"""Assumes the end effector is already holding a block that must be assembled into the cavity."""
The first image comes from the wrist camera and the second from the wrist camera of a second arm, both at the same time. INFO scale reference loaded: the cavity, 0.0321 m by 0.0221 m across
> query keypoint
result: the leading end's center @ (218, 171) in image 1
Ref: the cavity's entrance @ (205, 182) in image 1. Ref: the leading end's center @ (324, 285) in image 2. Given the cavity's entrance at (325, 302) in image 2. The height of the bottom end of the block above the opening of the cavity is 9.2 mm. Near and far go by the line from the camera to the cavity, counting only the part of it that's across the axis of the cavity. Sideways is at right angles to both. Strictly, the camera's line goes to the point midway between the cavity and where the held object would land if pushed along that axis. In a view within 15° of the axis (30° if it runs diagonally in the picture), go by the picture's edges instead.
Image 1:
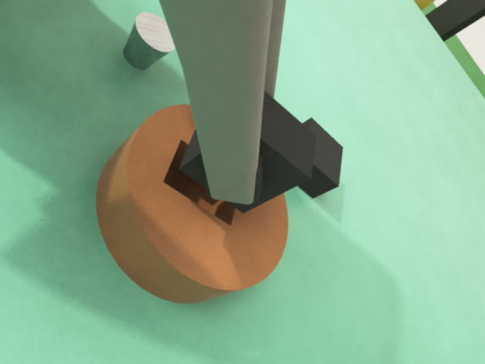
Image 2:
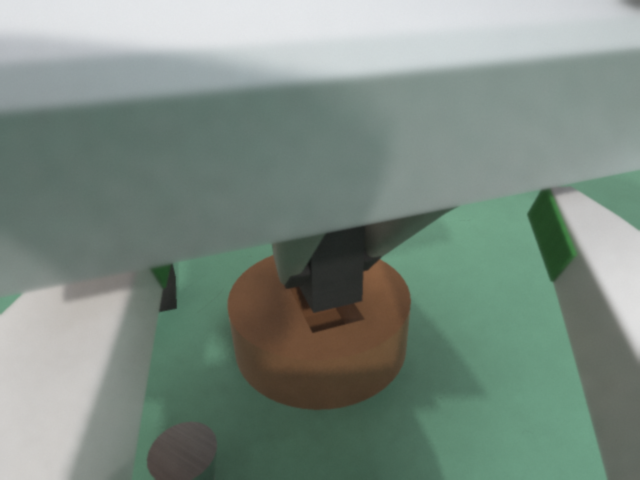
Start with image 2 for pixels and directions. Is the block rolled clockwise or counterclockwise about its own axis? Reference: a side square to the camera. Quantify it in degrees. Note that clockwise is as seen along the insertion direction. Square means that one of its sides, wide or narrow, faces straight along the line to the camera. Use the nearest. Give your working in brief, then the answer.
Across its leading end, its midline runs from (301, 290) to (347, 280)
Square to the camera, that would run from (300, 285) to (349, 284)
So it's rolled about 19° counterclockwise
So: Counterclockwise, 19°
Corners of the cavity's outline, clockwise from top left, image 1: (181, 139), (242, 183), (230, 226), (163, 181)
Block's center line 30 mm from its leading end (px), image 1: (274, 135)
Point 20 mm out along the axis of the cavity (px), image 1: (238, 161)
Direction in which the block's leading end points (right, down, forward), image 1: [-0.64, 0.38, 0.67]
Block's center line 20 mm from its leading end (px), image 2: (323, 243)
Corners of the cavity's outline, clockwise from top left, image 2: (289, 286), (335, 275), (365, 319), (312, 333)
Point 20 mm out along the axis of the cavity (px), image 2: (323, 262)
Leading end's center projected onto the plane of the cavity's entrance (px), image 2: (325, 303)
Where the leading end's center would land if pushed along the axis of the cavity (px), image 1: (204, 181)
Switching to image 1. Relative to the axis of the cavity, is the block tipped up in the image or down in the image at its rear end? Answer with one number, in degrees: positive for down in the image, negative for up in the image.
0
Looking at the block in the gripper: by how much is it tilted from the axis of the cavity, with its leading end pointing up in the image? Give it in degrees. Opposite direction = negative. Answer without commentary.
0
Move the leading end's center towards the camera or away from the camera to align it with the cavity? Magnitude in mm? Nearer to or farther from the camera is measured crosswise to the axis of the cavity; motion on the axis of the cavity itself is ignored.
Away, 0.2 mm
